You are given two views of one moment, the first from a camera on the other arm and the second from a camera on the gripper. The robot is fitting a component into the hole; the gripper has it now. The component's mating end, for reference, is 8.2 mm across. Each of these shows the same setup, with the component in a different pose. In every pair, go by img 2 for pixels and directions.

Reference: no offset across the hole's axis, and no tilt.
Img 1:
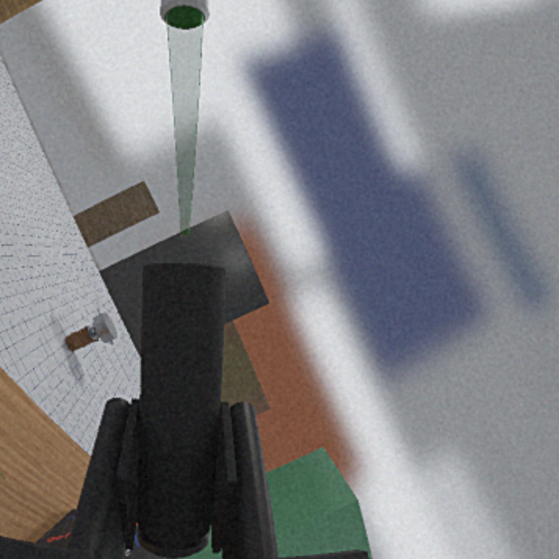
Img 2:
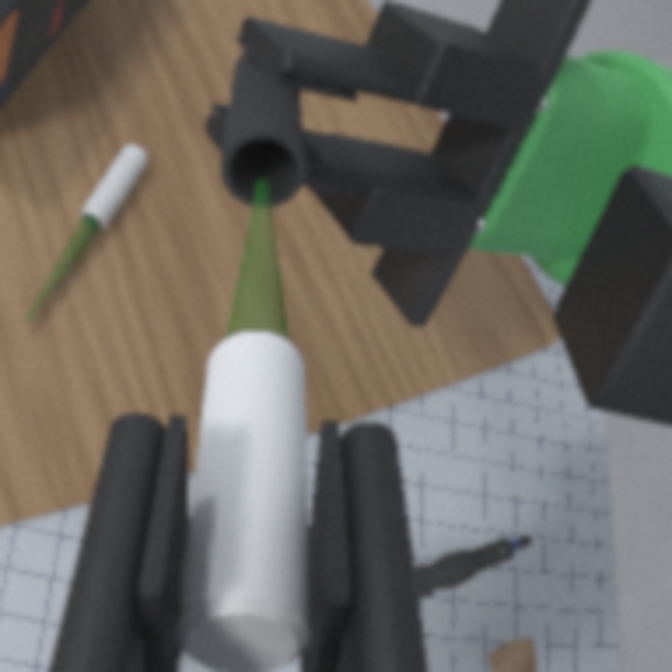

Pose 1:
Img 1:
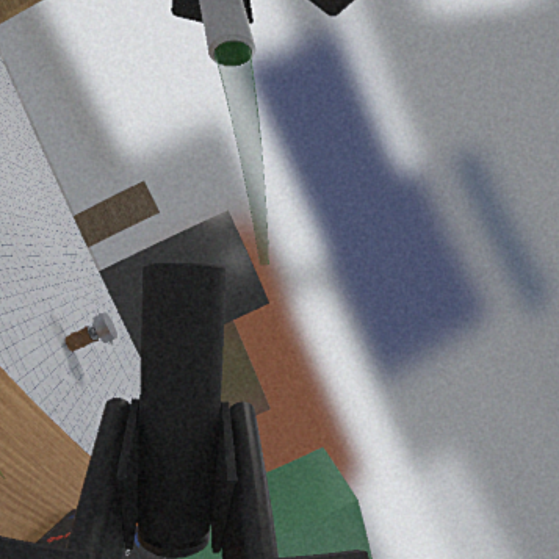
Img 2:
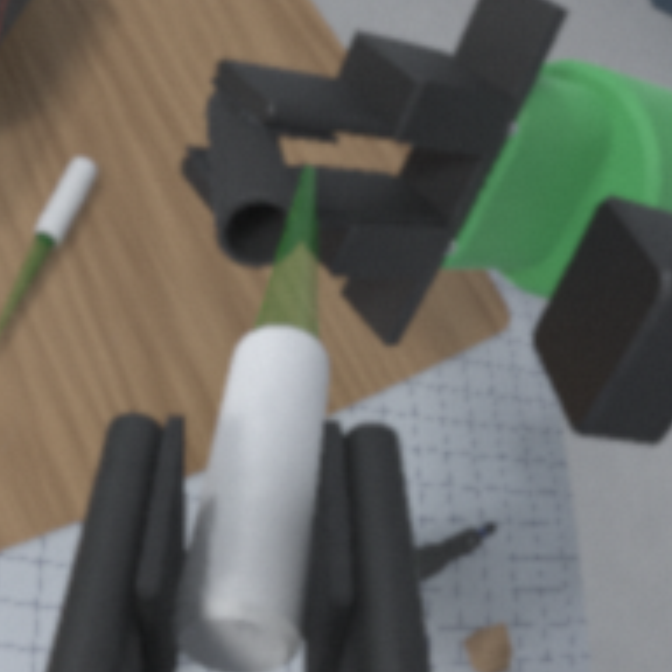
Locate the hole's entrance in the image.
(259,232)

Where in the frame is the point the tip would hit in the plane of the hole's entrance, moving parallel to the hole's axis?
(309,168)

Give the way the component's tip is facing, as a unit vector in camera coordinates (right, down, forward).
[0.19, -0.47, 0.86]

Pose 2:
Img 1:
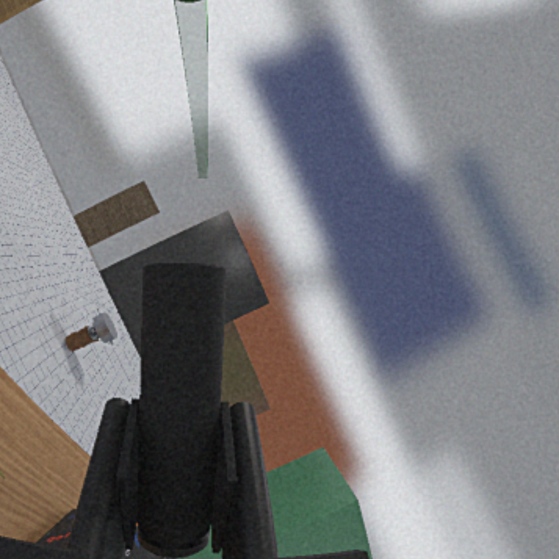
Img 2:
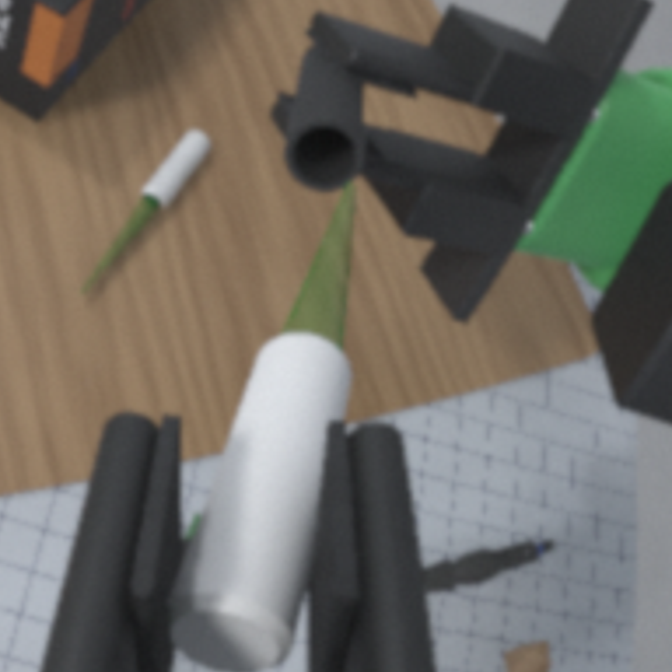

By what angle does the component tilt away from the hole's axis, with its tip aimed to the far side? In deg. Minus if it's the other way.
-0.2

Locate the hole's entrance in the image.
(324,155)

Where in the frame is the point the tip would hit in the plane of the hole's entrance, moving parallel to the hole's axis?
(351,150)

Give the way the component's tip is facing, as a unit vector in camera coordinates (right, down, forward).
[0.27, -0.43, 0.86]

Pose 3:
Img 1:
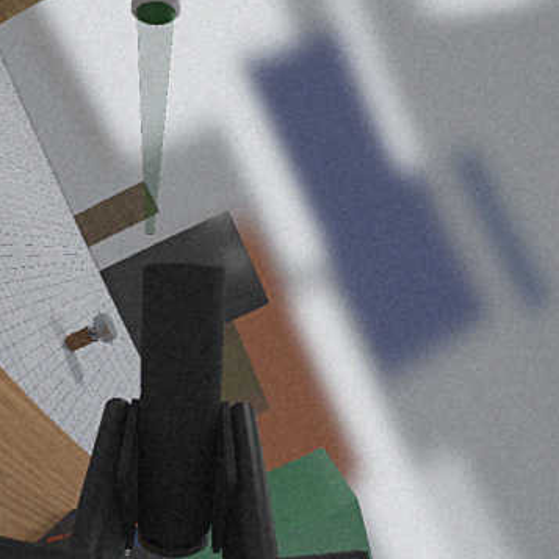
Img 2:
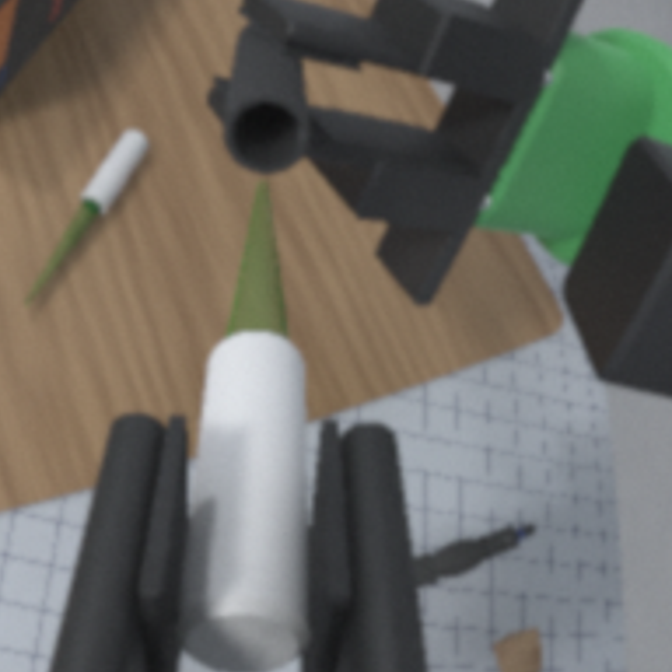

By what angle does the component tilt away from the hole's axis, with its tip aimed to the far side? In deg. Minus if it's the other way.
0.0

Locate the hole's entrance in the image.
(266,135)

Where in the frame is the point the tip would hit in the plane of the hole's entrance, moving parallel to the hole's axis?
(263,170)

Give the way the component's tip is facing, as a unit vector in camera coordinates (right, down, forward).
[0.10, -0.44, 0.89]

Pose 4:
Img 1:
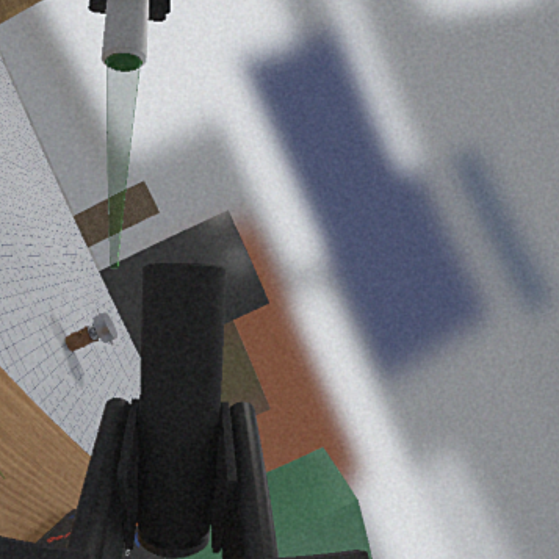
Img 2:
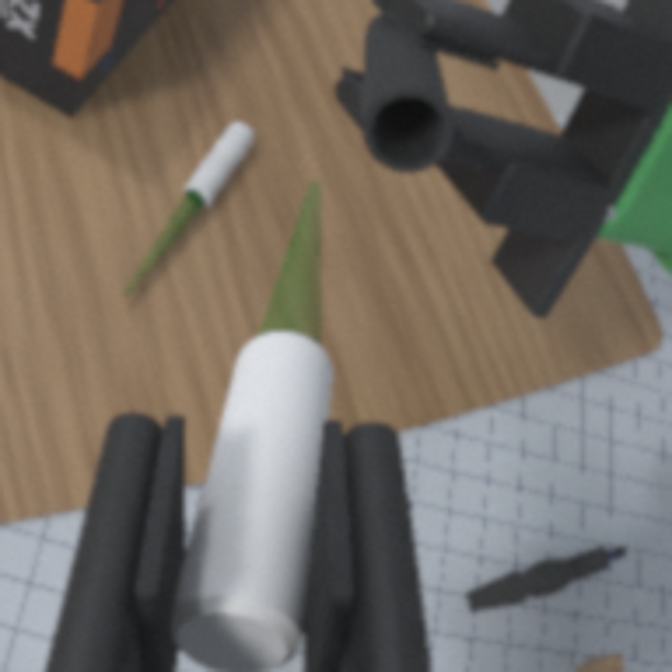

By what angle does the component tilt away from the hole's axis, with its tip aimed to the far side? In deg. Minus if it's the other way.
0.0

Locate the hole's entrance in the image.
(408,130)

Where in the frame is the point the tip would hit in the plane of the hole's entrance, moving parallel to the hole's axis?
(315,184)

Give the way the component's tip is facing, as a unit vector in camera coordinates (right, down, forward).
[0.20, -0.44, 0.88]
